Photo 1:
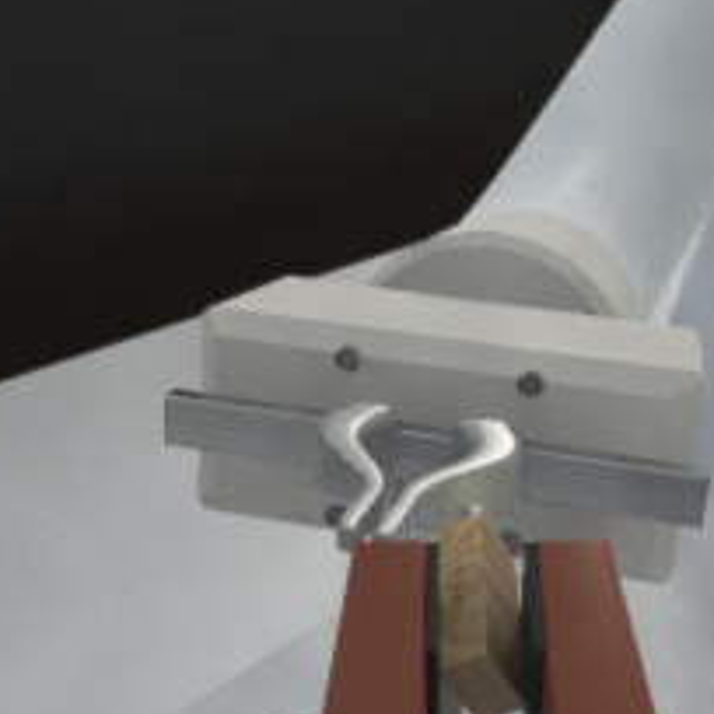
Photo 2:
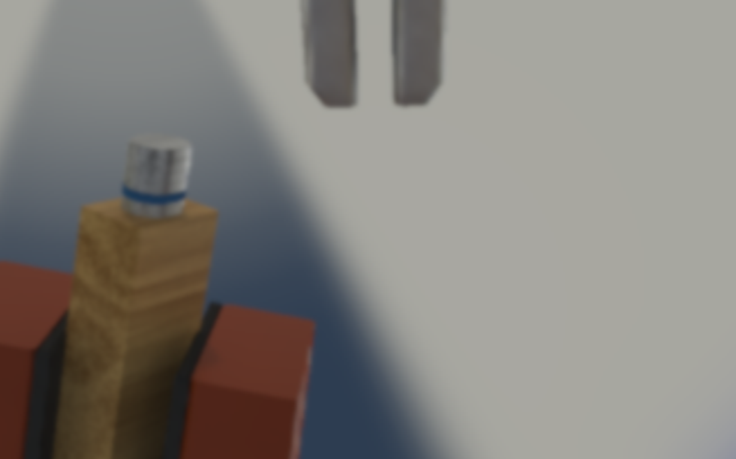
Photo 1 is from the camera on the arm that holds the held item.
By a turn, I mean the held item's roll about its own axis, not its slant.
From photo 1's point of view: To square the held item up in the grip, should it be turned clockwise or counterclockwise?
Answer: clockwise
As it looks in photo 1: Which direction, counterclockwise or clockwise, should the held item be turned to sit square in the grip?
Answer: clockwise
